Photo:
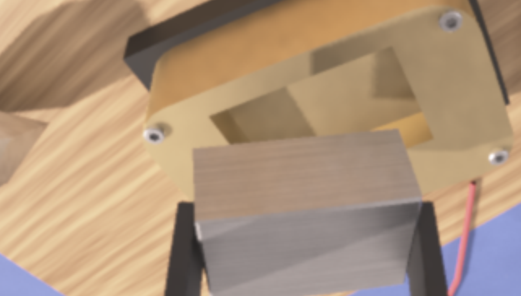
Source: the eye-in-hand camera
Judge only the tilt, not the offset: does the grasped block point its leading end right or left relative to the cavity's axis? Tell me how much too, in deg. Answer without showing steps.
6 deg left
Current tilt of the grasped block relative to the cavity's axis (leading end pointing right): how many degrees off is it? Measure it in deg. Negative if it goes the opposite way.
-6
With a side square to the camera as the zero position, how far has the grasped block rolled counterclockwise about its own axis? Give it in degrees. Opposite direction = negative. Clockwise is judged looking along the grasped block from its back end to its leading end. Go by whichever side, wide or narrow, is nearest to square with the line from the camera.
-7
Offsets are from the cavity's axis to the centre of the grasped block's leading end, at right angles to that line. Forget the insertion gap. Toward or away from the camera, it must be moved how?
Toward the camera
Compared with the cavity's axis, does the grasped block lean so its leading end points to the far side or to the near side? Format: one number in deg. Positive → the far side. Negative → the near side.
1
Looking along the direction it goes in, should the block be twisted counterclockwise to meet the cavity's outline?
Yes.
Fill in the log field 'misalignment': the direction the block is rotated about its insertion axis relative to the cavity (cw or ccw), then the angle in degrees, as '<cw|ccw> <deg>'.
cw 25
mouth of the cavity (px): [324, 128]
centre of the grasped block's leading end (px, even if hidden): [296, 184]
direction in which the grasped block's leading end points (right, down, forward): [-0.14, -0.66, 0.74]
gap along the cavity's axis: 15 mm
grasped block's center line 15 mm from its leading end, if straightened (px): [299, 238]
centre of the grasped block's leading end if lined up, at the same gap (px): [329, 174]
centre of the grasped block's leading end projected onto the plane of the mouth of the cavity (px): [294, 137]
